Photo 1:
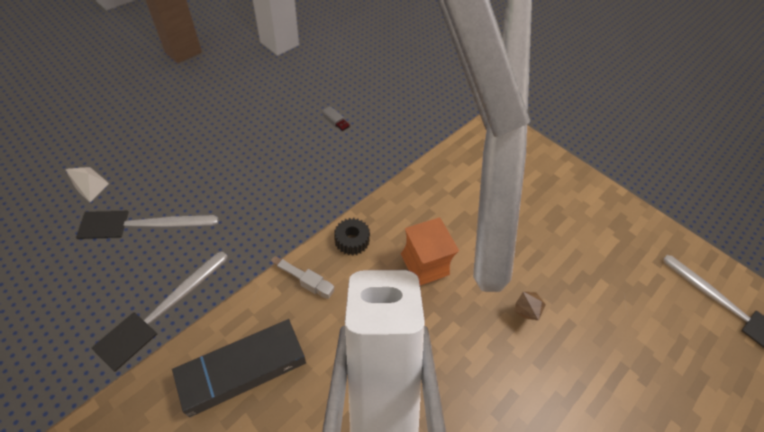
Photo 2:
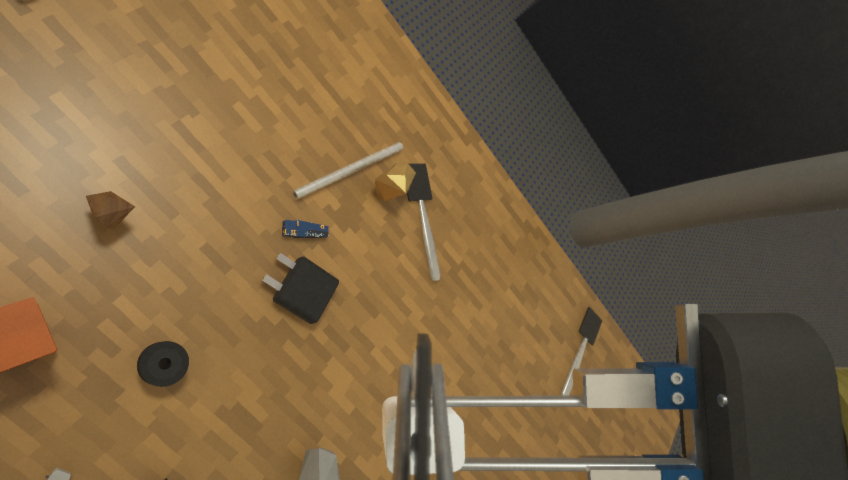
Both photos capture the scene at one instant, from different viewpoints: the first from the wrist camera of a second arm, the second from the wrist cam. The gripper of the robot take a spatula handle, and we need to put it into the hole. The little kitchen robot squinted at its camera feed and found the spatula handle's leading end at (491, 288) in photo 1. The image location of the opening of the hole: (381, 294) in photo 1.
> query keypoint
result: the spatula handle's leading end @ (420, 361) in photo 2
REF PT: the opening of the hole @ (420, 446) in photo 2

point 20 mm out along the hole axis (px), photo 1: (381, 239)
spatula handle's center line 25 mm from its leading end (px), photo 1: (498, 212)
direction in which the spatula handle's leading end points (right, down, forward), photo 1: [0.00, 0.93, 0.36]
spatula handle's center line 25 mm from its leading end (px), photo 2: (421, 368)
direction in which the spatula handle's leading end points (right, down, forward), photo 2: [-0.01, 0.13, 0.99]
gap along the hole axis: 0.0024 m
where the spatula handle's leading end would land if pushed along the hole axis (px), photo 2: (420, 361)
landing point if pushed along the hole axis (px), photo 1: (490, 295)

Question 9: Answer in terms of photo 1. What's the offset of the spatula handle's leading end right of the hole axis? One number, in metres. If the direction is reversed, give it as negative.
0.0336

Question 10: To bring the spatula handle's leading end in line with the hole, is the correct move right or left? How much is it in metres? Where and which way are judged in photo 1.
0.0336 m left

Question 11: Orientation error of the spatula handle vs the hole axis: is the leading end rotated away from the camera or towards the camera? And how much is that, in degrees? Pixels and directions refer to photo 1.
6 degrees towards

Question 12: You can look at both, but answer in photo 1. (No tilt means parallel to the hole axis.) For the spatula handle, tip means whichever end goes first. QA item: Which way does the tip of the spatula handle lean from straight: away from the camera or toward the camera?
The tip leans 6° toward the camera.

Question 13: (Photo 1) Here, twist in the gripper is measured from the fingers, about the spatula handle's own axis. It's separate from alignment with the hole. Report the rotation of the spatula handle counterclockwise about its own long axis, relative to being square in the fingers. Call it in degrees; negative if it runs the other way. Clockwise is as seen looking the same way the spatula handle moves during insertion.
-2
